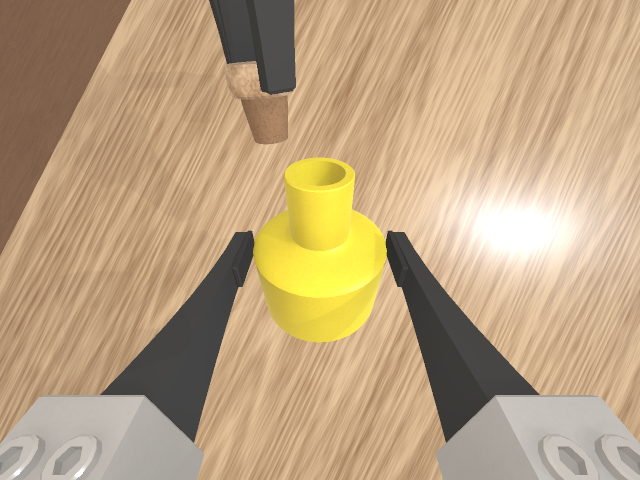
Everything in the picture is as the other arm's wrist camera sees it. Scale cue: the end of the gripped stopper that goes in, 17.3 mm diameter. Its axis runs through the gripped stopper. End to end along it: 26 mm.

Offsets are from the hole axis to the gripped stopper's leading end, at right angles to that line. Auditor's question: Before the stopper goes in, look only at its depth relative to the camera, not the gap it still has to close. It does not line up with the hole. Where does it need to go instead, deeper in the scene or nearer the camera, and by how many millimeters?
Nearer the camera, 29 mm
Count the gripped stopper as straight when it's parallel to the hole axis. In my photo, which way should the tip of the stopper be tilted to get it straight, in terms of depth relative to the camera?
Away from the camera
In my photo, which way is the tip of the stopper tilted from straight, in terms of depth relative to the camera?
Toward the camera
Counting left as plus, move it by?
-17 mm
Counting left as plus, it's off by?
17 mm
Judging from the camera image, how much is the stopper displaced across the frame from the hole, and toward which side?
17 mm toward the left
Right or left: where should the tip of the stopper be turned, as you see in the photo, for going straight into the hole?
left
